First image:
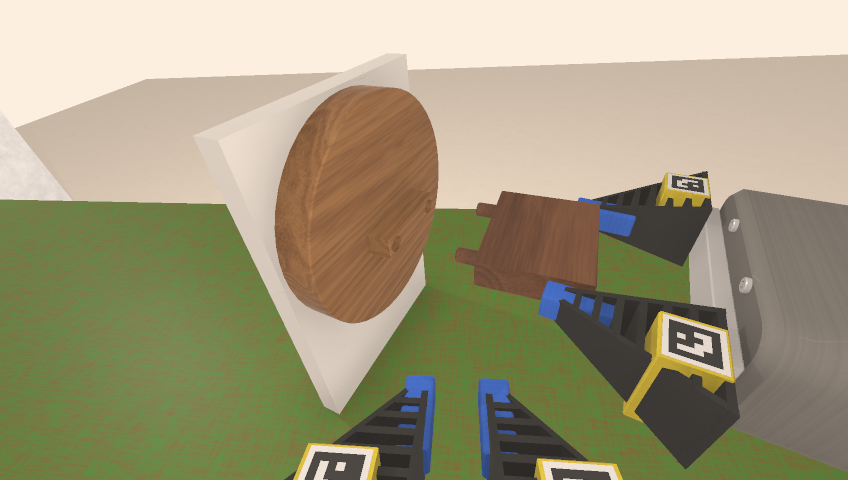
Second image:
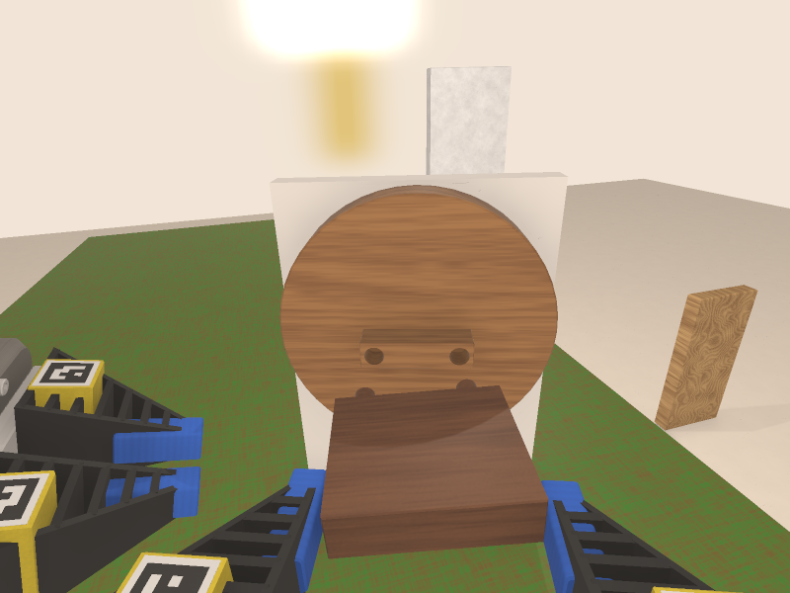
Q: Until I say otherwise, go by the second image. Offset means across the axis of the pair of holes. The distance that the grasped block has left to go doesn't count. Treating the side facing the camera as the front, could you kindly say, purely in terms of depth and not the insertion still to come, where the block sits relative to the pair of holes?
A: In front of it

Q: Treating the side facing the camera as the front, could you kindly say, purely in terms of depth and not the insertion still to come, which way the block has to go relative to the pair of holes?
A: Toward the back

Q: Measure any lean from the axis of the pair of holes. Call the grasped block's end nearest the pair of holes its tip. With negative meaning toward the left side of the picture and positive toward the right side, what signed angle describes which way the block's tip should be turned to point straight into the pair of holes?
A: +5°

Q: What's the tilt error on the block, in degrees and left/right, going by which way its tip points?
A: 5° left

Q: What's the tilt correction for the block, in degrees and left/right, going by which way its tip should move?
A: 5° right

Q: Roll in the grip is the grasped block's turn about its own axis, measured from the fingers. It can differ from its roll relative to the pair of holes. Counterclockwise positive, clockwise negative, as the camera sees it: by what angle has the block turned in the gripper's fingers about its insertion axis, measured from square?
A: 2°

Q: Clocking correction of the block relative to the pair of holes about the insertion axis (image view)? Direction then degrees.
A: CW 2 deg
